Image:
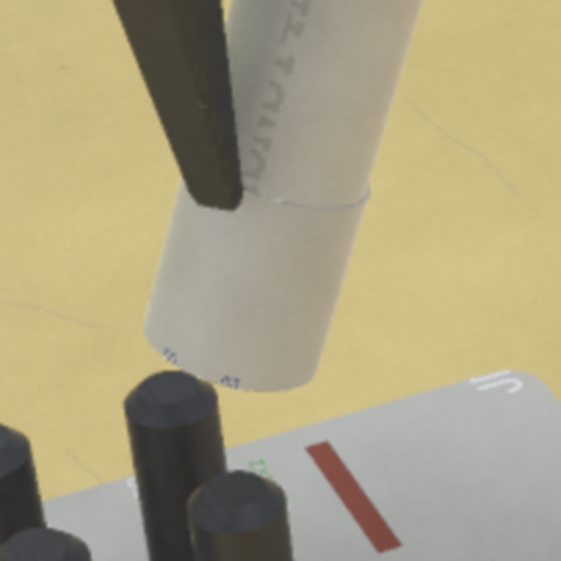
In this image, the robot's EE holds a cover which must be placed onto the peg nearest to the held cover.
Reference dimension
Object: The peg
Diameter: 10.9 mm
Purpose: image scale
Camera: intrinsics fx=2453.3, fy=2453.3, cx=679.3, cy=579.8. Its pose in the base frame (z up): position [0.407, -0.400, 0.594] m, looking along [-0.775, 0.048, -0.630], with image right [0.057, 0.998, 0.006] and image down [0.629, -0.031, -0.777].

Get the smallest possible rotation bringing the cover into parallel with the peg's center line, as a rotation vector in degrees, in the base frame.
[19, 8, 0]

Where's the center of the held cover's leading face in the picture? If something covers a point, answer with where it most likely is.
[230, 347]

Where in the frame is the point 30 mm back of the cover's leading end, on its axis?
[302, 88]

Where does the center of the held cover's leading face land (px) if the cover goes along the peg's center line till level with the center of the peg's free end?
[247, 480]

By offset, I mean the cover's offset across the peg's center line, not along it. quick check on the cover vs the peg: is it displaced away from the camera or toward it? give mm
away from the camera, 1.2 mm

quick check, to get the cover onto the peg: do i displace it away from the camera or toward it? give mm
toward the camera, 1.2 mm

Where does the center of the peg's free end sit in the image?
[234, 488]

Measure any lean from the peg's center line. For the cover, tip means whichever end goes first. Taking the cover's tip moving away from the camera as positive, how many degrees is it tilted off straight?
-5°

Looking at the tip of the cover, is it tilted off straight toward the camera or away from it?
Toward

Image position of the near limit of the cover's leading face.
[239, 391]

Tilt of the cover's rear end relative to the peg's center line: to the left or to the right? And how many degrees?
right, 20 deg

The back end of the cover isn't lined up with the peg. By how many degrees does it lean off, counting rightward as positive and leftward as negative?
+20°

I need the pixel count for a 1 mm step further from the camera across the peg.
5.4

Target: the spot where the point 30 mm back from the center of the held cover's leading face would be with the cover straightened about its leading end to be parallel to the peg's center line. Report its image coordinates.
[197, 91]

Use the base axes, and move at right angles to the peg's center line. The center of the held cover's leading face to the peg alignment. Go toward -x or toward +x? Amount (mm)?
+x, 1.4 mm

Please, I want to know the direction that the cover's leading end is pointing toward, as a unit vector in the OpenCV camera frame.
[-0.33, 0.82, 0.47]

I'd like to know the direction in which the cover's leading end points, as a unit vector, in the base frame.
[0.13, -0.33, -0.94]
